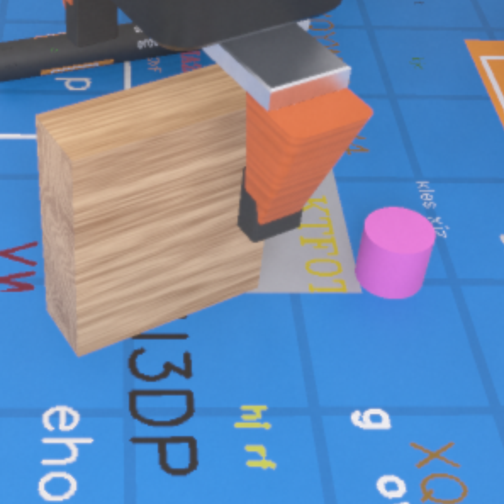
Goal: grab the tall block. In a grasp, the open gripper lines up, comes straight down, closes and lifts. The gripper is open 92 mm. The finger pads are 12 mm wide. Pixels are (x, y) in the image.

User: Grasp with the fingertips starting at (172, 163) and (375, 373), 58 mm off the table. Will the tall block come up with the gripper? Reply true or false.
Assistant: false
